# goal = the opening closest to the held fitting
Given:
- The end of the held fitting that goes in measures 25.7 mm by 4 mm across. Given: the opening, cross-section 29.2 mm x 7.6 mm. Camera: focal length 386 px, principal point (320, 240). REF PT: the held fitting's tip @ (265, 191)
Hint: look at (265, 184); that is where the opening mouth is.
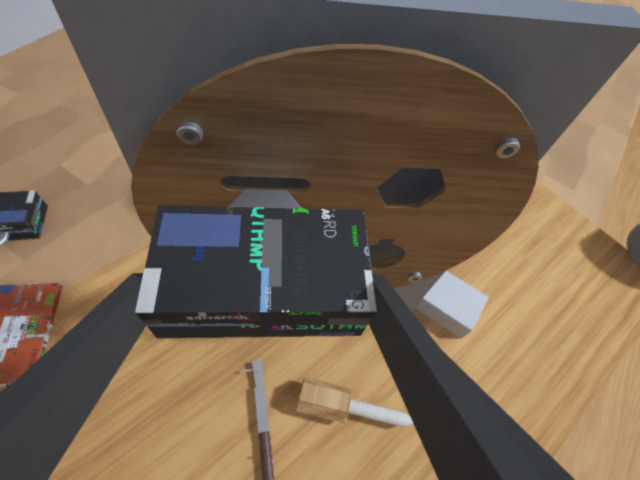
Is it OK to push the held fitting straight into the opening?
Yes. It's lined up and straight, so push it straight in.

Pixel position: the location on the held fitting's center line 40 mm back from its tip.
(261, 307)

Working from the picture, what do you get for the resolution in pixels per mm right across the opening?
3.1

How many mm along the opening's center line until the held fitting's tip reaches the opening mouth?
2.9 mm

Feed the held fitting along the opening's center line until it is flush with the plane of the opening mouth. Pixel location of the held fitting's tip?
(265, 184)
